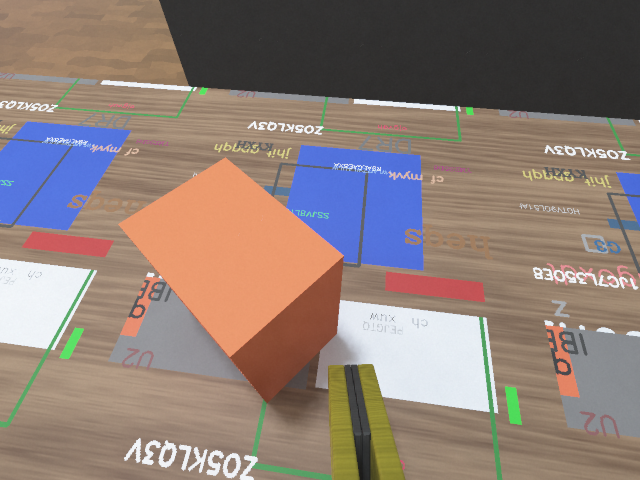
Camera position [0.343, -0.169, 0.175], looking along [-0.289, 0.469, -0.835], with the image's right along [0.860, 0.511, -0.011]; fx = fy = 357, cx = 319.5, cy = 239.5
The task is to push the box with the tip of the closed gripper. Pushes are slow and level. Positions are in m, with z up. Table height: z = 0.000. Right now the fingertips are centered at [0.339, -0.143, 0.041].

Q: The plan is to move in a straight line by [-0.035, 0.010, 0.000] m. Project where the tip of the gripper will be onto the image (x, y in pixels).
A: [282, 321]

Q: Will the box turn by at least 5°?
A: No

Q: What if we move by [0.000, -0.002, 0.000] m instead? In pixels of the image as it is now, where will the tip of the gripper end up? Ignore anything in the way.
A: [348, 397]

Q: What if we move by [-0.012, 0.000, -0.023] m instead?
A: [321, 387]
